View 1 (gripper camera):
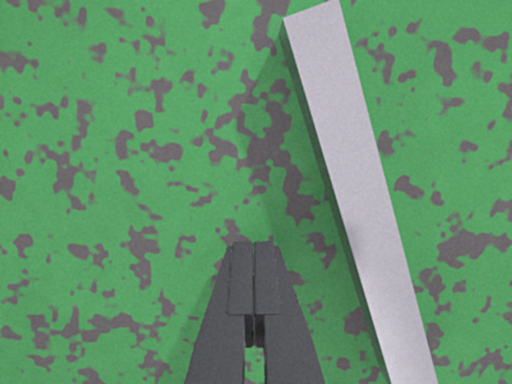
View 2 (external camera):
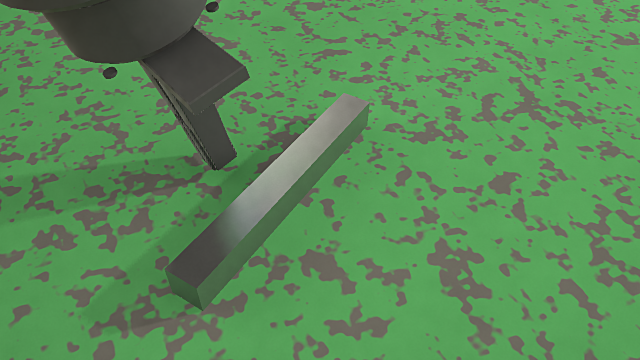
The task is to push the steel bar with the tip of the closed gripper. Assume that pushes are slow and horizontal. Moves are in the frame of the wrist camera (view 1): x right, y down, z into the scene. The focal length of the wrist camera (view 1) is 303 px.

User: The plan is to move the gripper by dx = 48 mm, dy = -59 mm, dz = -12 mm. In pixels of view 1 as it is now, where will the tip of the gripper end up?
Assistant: [394, 90]

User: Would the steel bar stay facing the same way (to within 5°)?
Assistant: No.

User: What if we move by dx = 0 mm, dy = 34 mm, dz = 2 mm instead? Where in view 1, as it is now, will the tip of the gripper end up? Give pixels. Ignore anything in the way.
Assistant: [253, 343]

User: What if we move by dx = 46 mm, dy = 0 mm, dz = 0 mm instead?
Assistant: [376, 256]
